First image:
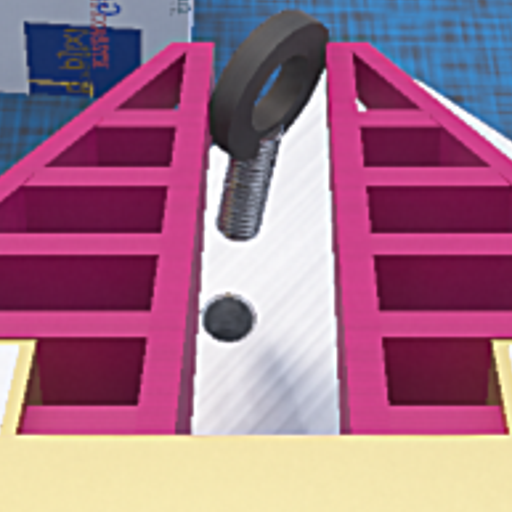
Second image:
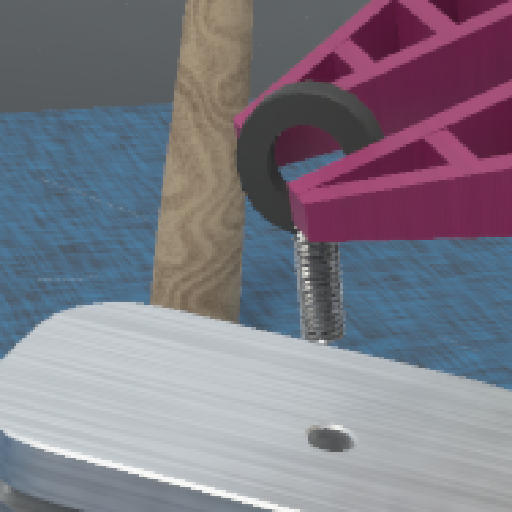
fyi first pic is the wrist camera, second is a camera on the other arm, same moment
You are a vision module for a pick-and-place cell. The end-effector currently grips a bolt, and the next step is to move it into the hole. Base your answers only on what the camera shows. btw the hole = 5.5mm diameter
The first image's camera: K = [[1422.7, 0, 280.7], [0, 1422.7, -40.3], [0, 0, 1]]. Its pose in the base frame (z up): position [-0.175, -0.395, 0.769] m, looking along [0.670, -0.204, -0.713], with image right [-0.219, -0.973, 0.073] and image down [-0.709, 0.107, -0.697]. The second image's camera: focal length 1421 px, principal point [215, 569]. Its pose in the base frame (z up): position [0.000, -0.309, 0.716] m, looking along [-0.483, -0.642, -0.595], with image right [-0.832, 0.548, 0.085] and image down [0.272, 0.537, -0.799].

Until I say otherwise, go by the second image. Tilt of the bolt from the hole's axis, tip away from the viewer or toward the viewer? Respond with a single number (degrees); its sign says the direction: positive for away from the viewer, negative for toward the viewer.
0
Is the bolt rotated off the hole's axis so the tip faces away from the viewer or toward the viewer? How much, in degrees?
0°
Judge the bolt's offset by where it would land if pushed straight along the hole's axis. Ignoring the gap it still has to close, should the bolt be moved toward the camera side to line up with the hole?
No
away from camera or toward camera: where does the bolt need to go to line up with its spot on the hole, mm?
away from camera, 1 mm
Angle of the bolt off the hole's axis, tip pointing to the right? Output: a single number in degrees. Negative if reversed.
11
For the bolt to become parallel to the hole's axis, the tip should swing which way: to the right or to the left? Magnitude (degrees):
11° left
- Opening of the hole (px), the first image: [228, 317]
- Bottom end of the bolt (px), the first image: [237, 226]
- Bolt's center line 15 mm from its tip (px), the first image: [260, 121]
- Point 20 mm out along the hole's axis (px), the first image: [237, 214]
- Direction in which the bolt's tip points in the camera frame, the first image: [-0.17, 0.80, 0.57]
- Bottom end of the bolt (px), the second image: [323, 335]
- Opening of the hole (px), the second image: [330, 437]
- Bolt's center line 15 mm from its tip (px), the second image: [313, 205]
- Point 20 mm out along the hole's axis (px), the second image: [355, 281]
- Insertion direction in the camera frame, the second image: [-0.08, 0.80, 0.60]
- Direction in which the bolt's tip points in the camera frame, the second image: [0.11, 0.82, 0.57]
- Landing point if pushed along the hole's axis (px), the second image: [308, 439]
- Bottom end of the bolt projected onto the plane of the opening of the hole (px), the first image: [231, 295]
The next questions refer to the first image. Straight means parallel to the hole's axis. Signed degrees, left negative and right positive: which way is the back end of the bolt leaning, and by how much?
+5°
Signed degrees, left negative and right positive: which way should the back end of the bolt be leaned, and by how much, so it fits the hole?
-5°
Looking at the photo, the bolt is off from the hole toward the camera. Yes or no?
No
